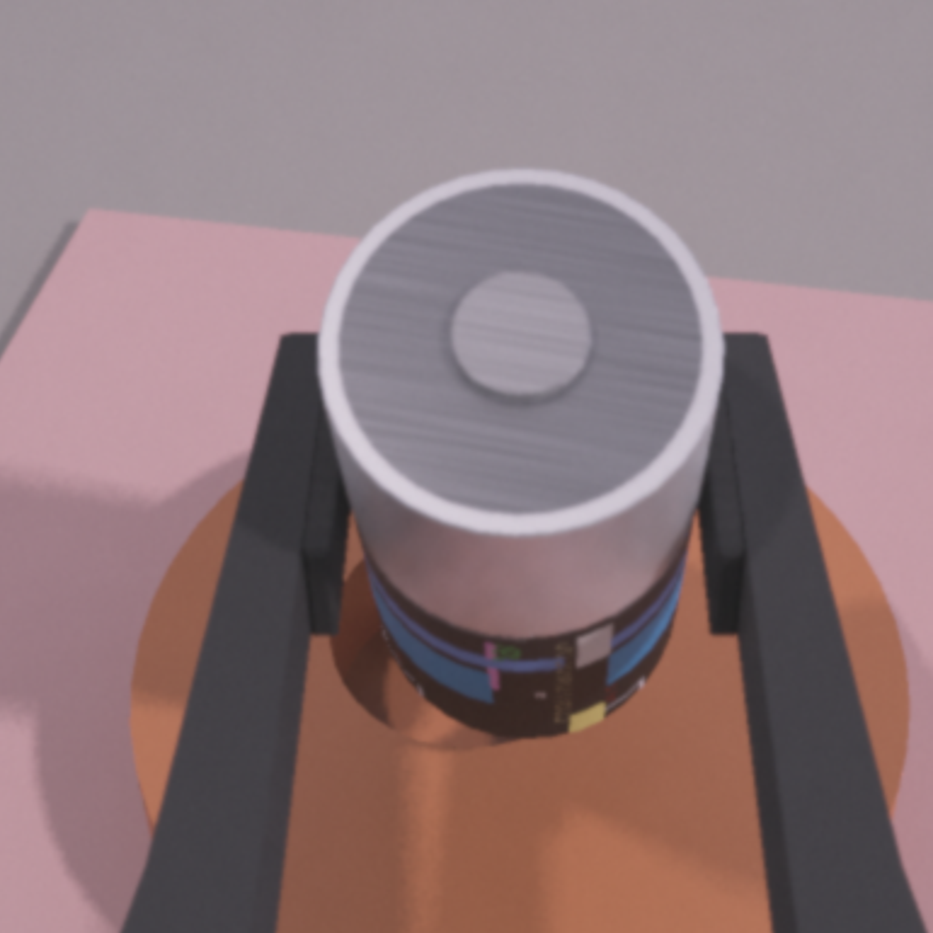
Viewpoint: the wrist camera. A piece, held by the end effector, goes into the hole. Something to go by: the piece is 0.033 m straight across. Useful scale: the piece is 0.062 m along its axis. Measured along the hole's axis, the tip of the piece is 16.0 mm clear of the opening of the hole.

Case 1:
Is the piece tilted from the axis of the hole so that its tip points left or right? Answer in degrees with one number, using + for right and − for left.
1
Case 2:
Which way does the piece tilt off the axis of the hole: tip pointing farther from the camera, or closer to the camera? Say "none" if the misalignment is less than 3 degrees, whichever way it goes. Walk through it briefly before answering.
If it were straight, the piece would be seen about 39° from end-on
It's seen about 18° from end-on
Its top leans 39 - 18 = 21° closer to the camera, so its tip points farther from the camera
=> Farther
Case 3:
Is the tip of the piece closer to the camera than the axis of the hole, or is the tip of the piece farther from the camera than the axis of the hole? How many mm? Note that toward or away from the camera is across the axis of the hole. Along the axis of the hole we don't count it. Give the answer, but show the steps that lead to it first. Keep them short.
Tip at (527, 585), hole at (471, 623)
Gap along the axis ≈ 16.0 mm
Pushed straight in, it lands at (527, 676)
Its miss has a component of 54.2 px closer to the camera
Scale that way ≈ 7.12 px/mm
Offset = 54.2 / 7.12 = 7.6 mm
=> 7.6 mm closer
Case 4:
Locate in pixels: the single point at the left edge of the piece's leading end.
(378, 589)
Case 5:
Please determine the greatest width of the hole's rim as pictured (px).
284
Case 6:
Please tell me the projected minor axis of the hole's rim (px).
232
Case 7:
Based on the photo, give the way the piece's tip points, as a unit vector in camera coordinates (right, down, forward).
[0.01, 0.56, 0.83]
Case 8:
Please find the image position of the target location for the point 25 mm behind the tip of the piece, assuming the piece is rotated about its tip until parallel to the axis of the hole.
(527, 424)
